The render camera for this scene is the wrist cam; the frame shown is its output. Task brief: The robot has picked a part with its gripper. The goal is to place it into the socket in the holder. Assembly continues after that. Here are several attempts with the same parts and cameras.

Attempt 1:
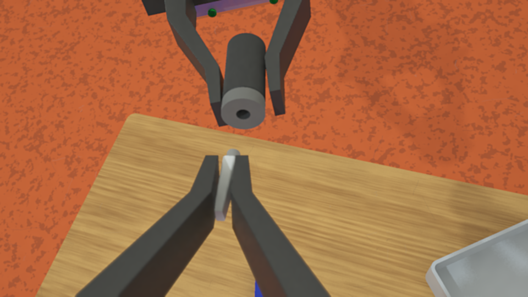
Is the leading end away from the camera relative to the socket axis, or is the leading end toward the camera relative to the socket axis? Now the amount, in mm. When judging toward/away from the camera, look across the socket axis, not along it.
Toward, 3.9 mm
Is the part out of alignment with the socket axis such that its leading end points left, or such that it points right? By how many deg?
Right, 7°
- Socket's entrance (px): [243, 114]
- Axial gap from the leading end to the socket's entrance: 22.2 mm

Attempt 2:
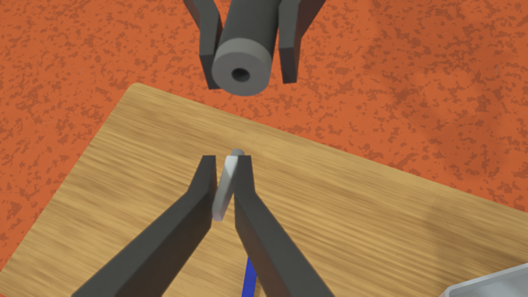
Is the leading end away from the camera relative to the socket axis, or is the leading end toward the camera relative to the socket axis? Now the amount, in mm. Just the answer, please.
Away, 34.1 mm
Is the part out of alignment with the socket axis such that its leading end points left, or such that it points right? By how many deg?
Right, 6°
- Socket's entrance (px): [240, 75]
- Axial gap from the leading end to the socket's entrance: 1.0 mm

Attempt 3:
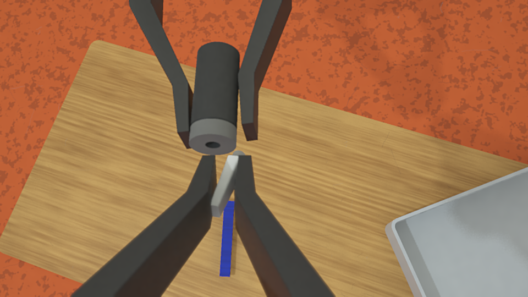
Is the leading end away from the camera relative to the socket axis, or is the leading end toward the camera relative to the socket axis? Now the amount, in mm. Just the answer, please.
Toward, 4.8 mm
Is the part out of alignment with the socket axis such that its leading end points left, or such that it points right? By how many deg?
Right, 16°
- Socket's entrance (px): [212, 145]
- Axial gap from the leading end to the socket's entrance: 5.7 mm

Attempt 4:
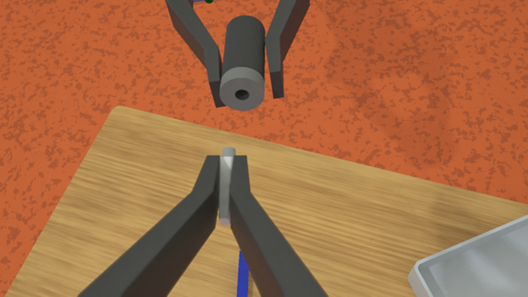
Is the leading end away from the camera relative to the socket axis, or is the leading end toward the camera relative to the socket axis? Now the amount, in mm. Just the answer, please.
Away, 1.4 mm
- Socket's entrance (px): [242, 94]
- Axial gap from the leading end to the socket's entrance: 26.1 mm
